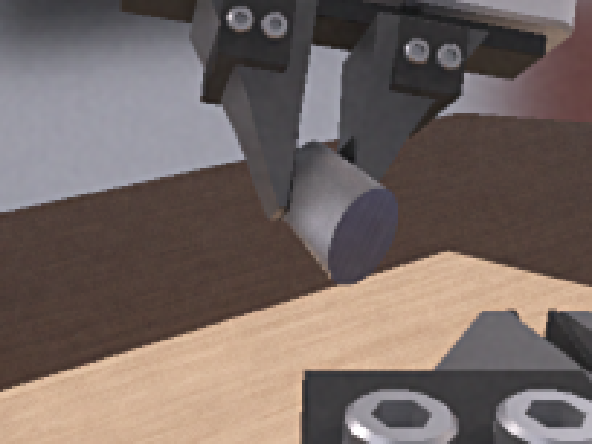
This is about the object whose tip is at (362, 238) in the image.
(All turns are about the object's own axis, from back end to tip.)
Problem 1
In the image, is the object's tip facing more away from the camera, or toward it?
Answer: toward
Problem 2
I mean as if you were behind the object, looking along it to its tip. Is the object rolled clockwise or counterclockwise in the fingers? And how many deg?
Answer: 14° counterclockwise
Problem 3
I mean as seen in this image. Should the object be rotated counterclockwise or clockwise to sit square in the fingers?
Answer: counterclockwise
